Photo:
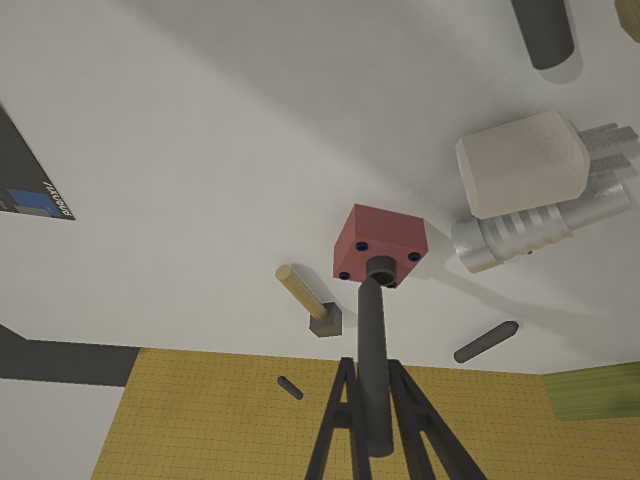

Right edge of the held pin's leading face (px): [375, 281]

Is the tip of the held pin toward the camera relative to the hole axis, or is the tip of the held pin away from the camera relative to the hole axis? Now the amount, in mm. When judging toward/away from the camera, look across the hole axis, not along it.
2.9 mm toward
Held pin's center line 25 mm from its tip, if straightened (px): [371, 327]
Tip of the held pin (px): [369, 281]
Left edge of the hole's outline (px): [369, 278]

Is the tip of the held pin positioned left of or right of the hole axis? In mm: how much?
6.4 mm left

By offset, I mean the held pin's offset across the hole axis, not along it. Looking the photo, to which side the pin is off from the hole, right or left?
Left

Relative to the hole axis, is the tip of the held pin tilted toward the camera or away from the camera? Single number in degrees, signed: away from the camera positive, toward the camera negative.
19

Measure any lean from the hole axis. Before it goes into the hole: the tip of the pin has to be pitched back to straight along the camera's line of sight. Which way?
Toward the lens
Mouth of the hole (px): [381, 278]
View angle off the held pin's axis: 40 degrees
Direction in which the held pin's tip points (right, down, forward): [0.10, -0.54, 0.83]
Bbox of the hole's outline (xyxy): [369, 271, 394, 284]
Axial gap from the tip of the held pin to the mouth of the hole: 3.6 mm
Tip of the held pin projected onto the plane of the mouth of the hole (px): [369, 276]
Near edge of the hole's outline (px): [381, 271]
